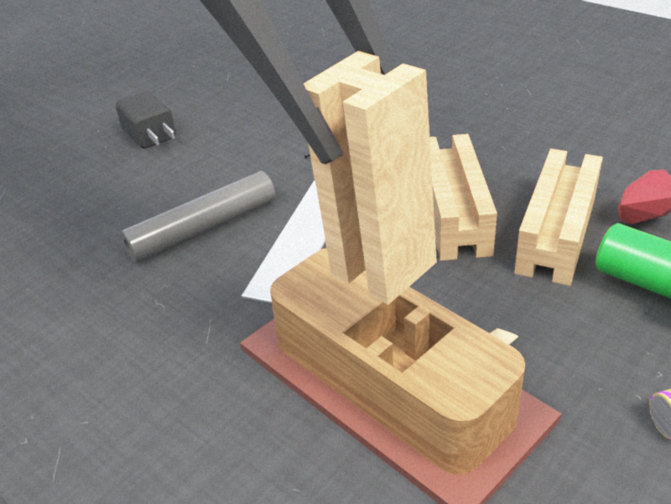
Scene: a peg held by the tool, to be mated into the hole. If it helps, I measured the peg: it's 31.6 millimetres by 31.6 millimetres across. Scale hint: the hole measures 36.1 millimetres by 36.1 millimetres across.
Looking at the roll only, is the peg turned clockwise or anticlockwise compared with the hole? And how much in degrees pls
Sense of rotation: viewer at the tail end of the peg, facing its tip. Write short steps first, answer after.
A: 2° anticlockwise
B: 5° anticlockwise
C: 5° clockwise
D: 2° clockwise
Across its tip, its midline runs from (356, 254) to (412, 282)
Matched to the hole, that would run from (356, 254) to (412, 283)
So it's rolled about 2° anticlockwise
So: A

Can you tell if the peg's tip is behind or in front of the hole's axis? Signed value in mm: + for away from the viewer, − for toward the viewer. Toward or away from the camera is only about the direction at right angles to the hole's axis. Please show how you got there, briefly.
Tip at (383, 268), hole at (398, 329)
Gap along the axis ≈ 39.4 mm
Pushed straight in, it lands at (385, 333)
Its miss has a component of 4.1 px toward the viewer
Scale that way ≈ 1.58 px/mm
Offset = 4.1 / 1.58 = 2.6 mm
So: -2.6
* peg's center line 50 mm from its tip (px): (372, 169)
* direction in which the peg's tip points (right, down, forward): [0.13, 0.77, 0.63]
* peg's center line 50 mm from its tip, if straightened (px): (380, 168)
